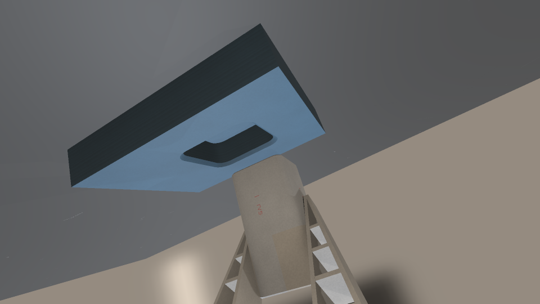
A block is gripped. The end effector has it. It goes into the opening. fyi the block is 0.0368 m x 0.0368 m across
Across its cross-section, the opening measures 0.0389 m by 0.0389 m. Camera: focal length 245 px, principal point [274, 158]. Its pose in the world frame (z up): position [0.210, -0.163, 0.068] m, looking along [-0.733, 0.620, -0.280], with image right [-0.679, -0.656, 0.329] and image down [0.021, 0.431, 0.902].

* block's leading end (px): [265, 170]
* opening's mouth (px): [232, 148]
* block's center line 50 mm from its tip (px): [286, 243]
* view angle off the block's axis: 70 degrees
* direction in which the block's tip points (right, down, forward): [-0.28, -0.89, 0.37]
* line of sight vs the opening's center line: 68 degrees
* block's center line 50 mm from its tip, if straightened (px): [290, 242]
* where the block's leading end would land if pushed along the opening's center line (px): [262, 161]

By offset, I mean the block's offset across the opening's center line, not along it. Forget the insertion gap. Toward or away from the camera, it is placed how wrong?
Too far away from the camera

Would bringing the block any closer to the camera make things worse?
No

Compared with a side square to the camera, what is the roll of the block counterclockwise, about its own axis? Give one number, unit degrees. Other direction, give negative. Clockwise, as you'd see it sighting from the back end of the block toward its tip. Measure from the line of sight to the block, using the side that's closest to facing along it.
21

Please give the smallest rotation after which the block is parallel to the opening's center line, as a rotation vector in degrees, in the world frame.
[-2, -6, 0]

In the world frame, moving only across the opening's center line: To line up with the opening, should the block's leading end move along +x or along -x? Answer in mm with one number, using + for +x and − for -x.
39

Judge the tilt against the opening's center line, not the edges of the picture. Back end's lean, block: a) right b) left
b

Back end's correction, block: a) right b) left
a

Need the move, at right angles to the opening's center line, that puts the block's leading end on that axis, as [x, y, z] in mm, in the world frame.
[38.8, -19.2, 0.0]

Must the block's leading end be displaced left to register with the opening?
yes

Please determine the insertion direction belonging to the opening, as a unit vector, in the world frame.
[0.00, 0.00, -1.00]

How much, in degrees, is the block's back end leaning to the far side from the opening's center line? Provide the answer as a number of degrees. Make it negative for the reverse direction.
-5

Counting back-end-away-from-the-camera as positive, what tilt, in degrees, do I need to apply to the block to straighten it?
5 degrees

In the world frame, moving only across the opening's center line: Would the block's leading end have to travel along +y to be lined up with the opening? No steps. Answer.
no
